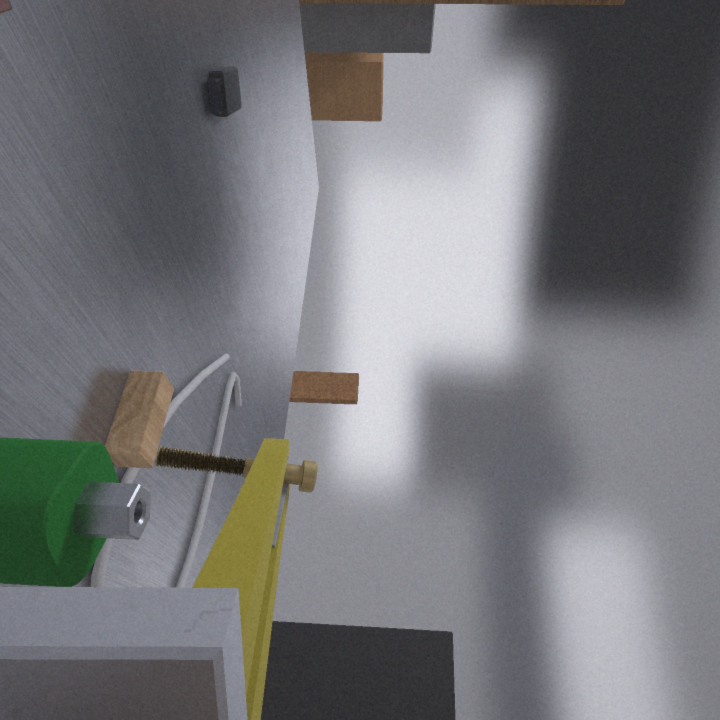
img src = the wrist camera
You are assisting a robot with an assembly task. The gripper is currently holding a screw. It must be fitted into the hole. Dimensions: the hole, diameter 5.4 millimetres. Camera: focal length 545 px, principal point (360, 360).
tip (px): (157, 455)
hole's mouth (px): (140, 512)
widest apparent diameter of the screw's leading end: 21 px
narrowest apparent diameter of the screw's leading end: 3 px
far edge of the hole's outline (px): (144, 511)
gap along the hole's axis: 6.1 mm
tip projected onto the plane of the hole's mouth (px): (132, 454)
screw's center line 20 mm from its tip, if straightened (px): (241, 459)
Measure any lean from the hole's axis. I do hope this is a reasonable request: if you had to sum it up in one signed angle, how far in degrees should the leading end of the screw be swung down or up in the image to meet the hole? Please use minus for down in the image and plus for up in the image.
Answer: -5°
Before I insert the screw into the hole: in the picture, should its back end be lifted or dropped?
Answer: Lifted
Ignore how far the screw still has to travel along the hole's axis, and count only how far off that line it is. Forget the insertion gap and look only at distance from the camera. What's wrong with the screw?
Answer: Too close to the camera.
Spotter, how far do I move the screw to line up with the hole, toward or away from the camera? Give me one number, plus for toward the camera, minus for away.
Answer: -8.7 mm
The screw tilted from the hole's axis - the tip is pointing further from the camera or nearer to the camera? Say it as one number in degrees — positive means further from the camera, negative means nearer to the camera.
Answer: -15
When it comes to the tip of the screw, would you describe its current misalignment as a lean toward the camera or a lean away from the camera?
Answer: Toward
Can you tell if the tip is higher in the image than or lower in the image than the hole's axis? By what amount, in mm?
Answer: 13.4 mm higher
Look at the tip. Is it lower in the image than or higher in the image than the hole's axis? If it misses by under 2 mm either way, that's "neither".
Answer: higher
